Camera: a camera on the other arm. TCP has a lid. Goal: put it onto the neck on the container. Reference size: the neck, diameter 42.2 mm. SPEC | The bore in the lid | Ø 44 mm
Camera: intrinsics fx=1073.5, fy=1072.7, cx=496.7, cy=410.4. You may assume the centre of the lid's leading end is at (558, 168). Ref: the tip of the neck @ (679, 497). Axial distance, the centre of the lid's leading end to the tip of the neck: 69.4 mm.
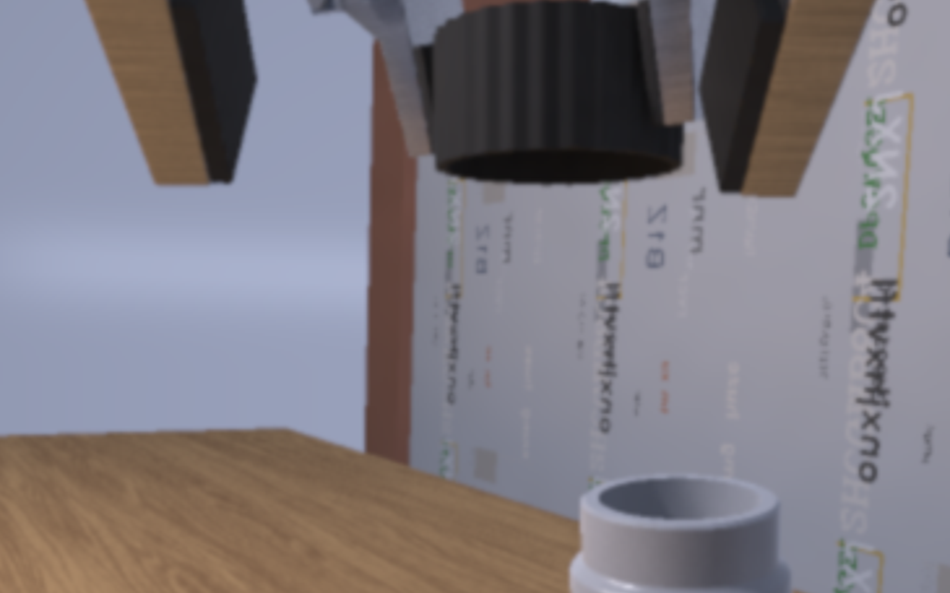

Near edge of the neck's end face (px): (684, 524)
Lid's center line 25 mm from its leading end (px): (558, 38)
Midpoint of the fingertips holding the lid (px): (565, 133)
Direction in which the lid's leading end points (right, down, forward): [0.00, 1.00, 0.07]
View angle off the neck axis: 74.9°
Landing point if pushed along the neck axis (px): (565, 509)
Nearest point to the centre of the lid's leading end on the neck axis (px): (678, 166)
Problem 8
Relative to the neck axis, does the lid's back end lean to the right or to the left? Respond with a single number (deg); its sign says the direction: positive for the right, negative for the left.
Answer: 1.2
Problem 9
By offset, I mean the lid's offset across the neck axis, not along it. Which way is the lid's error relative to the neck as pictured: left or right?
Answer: Left
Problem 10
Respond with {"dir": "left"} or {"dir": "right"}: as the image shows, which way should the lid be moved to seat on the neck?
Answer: {"dir": "right"}
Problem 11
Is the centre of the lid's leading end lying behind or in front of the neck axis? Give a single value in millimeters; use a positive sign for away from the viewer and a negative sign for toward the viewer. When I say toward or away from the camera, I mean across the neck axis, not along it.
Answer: -10
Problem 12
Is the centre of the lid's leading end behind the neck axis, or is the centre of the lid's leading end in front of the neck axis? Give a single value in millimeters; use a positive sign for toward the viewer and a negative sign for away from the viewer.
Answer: 10
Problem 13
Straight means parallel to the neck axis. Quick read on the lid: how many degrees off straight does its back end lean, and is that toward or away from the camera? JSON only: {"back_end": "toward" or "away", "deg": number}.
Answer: {"back_end": "away", "deg": 6.4}
